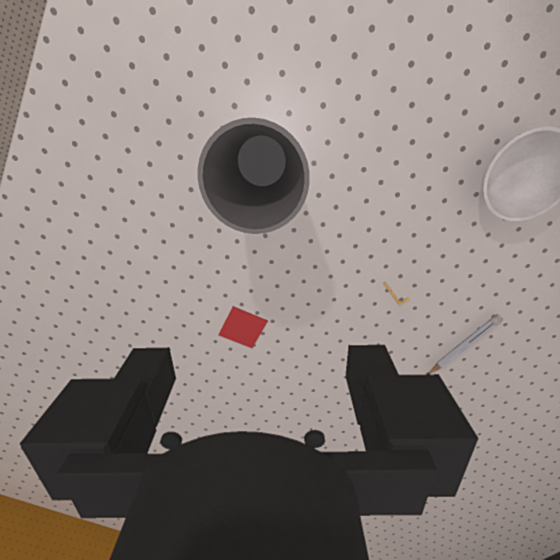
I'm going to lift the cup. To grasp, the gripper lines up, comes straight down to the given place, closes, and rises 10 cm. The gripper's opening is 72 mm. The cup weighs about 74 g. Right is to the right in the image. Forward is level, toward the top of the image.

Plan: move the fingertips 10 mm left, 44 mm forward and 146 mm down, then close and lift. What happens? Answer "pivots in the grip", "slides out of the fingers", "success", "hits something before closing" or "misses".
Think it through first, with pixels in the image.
Open fingertips: (208, 187) and (302, 186)
Their height above the table: 83 mm
Way in: a finger hits the cup at (305, 182).
Answer: hits something before closing

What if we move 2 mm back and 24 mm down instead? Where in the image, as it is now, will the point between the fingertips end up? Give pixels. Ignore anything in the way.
(262, 331)

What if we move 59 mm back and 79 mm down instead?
(268, 350)
